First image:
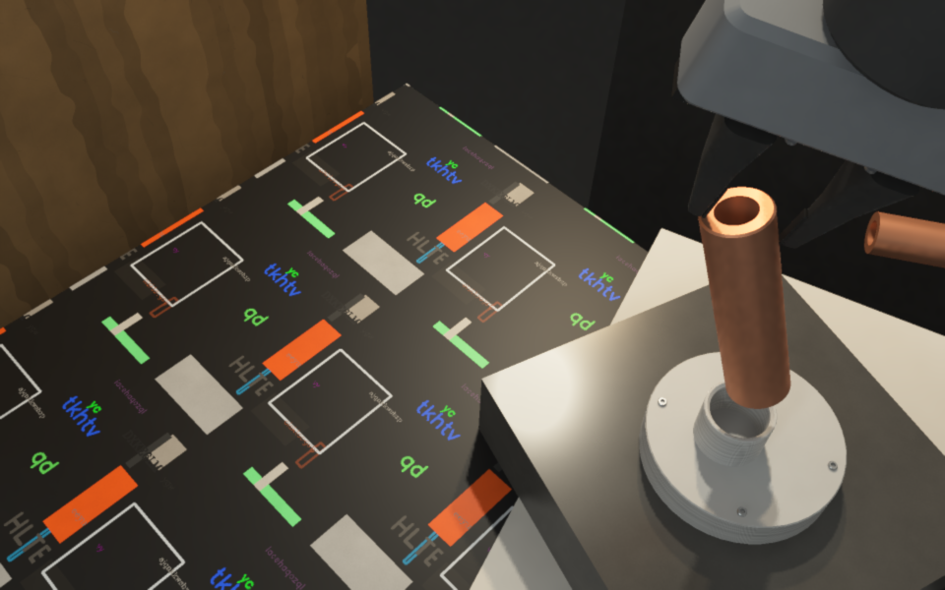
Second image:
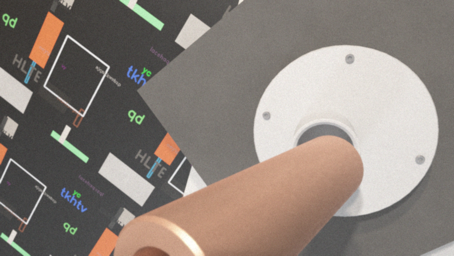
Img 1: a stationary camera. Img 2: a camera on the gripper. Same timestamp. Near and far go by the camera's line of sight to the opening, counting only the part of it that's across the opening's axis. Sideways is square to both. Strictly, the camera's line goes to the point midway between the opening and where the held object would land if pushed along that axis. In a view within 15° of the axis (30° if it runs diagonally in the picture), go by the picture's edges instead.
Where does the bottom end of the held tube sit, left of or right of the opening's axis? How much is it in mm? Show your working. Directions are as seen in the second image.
Tip at (329,167), opening at (324,152)
Gap along the axis ≈ 27.2 mm
Pushed straight in, it lands at (328,152)
Its miss has a component of 4.1 px right
Scale that way ≈ 1.73 px/mm
Offset = 4.1 / 1.73 = 2.4 mm
Answer: 2.4 mm right
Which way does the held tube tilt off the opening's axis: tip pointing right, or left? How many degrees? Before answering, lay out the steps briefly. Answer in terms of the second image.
Tip at (329,167)
50 mm back along its center line: (291,194)
If it were straight, that would be at (333,211)
The difference has a component of 40.7 px left
At about 2.57 px/mm, that's 40.7 / 2.57 = 15.8 mm
Its tail end leans asin(15.8 / 50) = 18° that way, so its tip points right
Answer: 18° right
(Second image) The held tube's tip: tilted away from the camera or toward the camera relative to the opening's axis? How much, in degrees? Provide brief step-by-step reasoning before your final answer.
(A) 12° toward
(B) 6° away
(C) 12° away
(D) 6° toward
Tip at (329,167)
50 mm back along its center line: (291,194)
If it were straight, that would be at (333,211)
The difference has a component of 13.1 px toward the camera
At about 2.33 px/mm, that's 13.1 / 2.33 = 5.6 mm
Its tail end leans asin(5.6 / 50) = 6° that way, so its tip points away from the camera
Answer: B
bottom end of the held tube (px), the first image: (757,383)
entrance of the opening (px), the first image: (740,409)
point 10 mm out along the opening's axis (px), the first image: (745,400)
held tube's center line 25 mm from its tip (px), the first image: (754,354)
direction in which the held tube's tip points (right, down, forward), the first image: [0.28, 0.69, 0.67]
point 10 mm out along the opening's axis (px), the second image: (324,157)
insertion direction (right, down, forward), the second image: [0.25, -0.23, 0.94]
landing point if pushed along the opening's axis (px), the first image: (744,409)
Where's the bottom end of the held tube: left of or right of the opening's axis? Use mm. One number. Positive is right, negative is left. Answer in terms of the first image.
1.9
